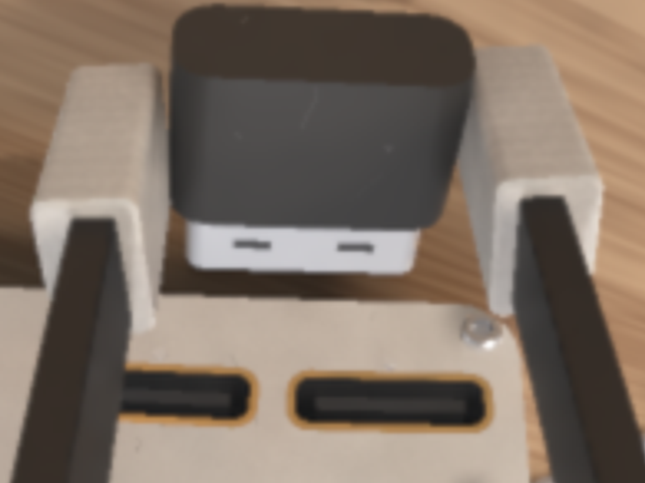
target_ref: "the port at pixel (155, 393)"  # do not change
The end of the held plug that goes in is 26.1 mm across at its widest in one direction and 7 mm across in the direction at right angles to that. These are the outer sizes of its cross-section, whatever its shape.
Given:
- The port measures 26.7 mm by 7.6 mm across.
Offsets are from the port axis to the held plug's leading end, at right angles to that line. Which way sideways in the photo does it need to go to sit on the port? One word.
left
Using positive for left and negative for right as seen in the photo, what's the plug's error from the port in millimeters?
-20 mm
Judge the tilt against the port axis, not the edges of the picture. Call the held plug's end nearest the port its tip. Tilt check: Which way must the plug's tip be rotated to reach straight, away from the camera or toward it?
The tip must be rotated 2° away from the camera.
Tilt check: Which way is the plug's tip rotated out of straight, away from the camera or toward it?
The tip is rotated 2° toward the camera.
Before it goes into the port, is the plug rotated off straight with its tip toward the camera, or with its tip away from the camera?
It's rotated with its tip toward the camera.
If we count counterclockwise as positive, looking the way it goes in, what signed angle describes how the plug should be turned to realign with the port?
-4°
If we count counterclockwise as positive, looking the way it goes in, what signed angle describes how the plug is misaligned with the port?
4°
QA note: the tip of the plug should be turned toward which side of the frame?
Right
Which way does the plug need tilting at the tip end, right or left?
Right
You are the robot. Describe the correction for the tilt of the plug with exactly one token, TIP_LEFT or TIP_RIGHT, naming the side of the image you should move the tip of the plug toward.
TIP_RIGHT
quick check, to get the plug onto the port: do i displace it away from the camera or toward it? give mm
away from the camera, 4 mm
